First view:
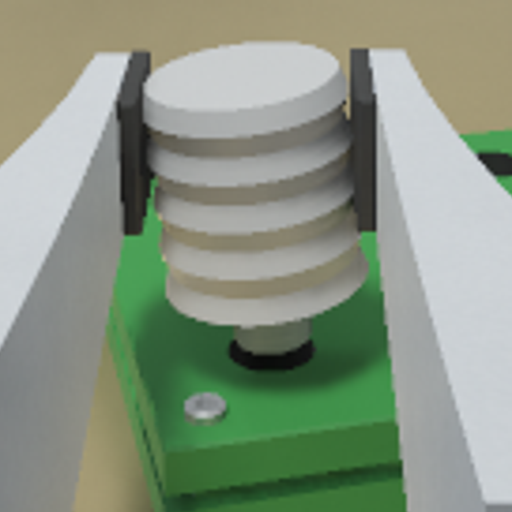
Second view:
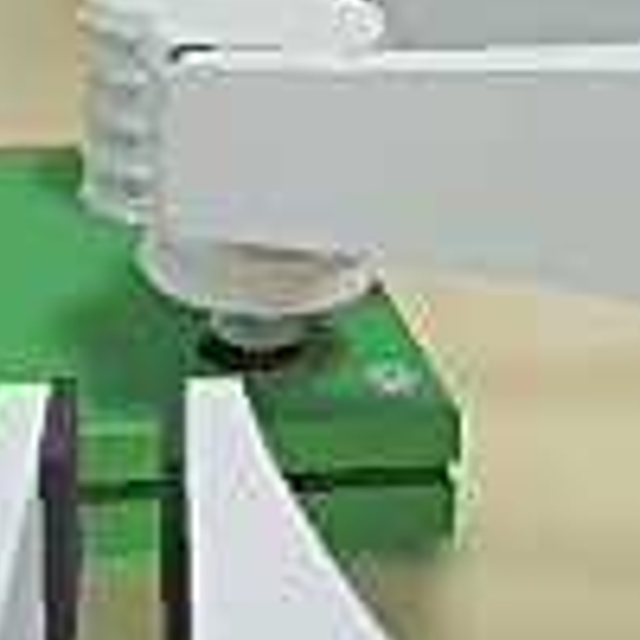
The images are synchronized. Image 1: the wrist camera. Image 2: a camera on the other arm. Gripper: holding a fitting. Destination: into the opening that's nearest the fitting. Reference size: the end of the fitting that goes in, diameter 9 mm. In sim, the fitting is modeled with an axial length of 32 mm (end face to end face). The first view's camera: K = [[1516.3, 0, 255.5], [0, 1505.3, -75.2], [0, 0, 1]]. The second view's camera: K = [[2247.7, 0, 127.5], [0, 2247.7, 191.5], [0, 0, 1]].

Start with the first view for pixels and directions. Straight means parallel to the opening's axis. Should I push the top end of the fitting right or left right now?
Right
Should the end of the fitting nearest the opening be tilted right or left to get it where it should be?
left
